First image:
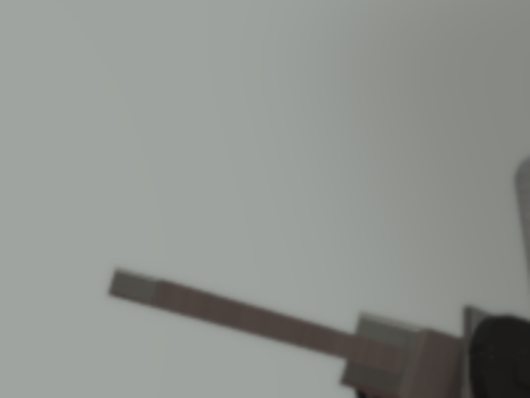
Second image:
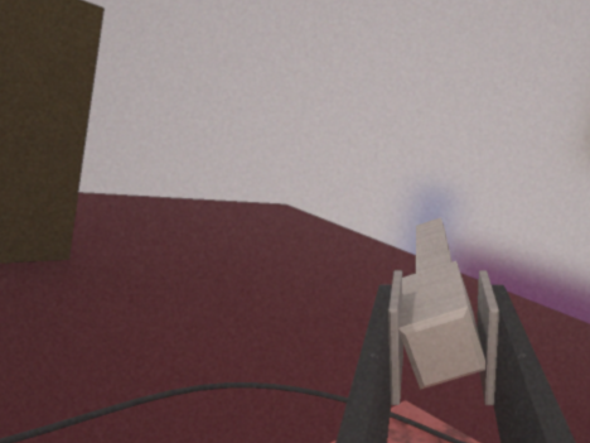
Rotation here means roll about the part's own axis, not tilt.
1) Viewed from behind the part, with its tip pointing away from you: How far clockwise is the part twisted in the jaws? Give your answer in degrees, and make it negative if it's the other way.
-18
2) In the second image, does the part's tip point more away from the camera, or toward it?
away
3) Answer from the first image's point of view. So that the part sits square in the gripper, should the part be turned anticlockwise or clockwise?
anticlockwise
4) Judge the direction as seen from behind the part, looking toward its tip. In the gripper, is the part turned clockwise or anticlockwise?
anticlockwise
